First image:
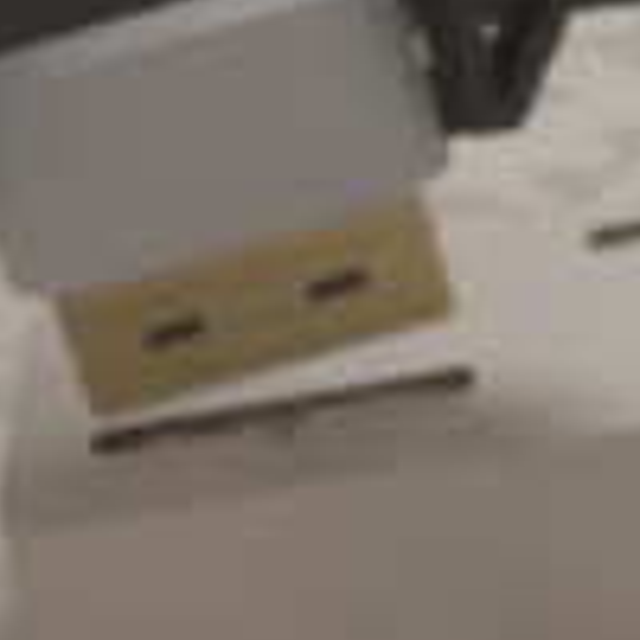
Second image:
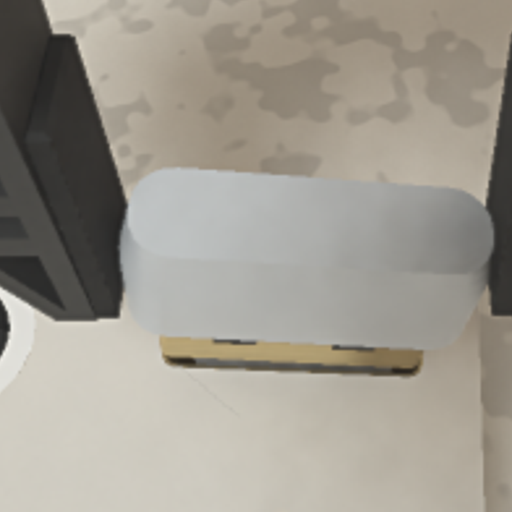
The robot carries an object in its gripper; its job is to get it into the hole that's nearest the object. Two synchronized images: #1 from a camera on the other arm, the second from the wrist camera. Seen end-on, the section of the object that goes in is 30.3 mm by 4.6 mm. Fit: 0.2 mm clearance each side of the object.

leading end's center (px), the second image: [291, 344]
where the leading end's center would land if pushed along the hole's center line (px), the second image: [292, 358]
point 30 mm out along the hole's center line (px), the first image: [207, 49]
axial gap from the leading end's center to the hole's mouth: 3.8 mm

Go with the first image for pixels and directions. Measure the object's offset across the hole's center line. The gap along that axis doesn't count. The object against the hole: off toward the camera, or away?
away

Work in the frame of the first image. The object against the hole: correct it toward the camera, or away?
toward the camera
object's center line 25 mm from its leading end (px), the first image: [179, 67]
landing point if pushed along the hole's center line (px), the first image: [284, 405]
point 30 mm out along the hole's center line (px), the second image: [285, 220]

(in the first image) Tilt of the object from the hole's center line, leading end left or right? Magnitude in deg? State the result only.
right, 5.7°
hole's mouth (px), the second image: [293, 350]
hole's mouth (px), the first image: [284, 410]

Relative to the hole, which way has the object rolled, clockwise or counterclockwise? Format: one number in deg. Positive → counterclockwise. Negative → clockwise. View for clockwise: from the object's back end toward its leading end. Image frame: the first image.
2.0

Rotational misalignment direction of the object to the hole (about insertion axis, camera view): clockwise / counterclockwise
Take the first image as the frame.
counterclockwise
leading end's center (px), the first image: [275, 361]
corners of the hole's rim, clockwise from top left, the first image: [96, 432], [471, 365], [474, 388], [94, 455]
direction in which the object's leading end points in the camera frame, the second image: [-0.13, 0.46, 0.88]
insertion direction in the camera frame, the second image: [-0.03, 0.47, 0.88]
